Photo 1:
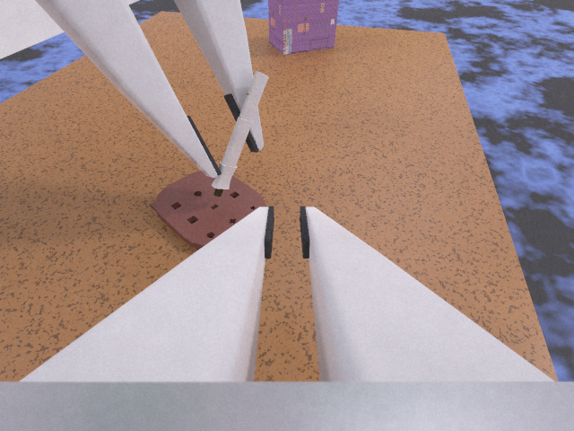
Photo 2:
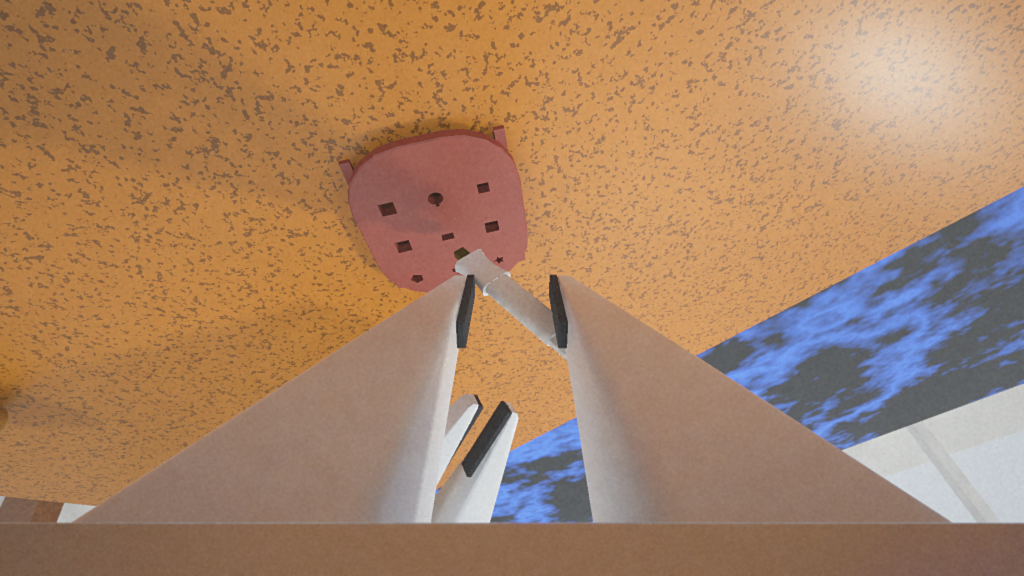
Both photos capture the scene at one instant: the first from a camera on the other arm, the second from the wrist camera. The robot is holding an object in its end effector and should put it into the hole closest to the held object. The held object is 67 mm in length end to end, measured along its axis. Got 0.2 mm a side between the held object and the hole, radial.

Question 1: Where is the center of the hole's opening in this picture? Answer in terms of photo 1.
[214, 206]
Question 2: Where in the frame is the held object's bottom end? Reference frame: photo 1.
[217, 195]
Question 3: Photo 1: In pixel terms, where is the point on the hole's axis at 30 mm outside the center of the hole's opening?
[206, 162]
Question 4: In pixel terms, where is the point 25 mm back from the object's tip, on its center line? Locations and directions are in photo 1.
[232, 153]
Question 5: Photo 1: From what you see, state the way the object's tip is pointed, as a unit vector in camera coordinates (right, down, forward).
[-0.39, 0.85, 0.34]
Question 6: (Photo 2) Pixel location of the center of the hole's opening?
[447, 236]
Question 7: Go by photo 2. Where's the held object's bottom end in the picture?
[458, 251]
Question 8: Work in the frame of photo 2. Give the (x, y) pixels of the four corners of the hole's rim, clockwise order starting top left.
[440, 235], [453, 232], [454, 238], [442, 240]
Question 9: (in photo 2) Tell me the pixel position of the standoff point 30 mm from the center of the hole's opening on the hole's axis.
[458, 308]
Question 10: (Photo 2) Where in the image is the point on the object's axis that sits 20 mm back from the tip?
[499, 286]
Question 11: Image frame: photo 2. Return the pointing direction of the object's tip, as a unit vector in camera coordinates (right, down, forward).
[-0.66, -0.54, 0.52]
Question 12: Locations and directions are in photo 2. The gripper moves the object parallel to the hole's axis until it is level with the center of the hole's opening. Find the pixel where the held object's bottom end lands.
[456, 236]
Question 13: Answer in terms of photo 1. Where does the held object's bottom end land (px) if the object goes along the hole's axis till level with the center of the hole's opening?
[218, 205]
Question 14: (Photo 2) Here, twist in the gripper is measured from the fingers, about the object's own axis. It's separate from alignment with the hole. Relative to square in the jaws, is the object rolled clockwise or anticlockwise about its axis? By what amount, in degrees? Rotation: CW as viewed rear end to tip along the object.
Can't tell exactly from this view: somewhere between 24.0° clockwise and 5.0° anticlockwise. A closer look or another angle would help.
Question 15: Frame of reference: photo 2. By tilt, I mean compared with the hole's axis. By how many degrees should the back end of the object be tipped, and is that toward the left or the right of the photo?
31.1°, toward the left.
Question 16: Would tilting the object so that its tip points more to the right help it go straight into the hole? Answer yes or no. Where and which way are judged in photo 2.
yes
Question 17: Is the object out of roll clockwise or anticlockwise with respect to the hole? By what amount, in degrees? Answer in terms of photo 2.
Hard to tell from this view: probably between 20.0° clockwise and 9.0° anticlockwise. A closer look or another angle would help.
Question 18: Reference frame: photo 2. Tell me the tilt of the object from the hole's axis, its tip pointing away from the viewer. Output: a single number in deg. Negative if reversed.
2.0
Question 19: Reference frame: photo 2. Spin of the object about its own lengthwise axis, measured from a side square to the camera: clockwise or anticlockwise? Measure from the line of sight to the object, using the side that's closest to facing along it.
clockwise
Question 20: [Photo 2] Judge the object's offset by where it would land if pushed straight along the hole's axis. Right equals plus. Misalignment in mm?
2.6 mm
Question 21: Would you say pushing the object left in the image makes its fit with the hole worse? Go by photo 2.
No
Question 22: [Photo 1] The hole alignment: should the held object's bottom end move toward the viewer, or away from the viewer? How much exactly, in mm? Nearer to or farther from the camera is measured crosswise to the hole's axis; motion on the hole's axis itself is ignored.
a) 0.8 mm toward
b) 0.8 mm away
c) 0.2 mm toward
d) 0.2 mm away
a
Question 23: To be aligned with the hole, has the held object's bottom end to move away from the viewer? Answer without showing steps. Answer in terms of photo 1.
no
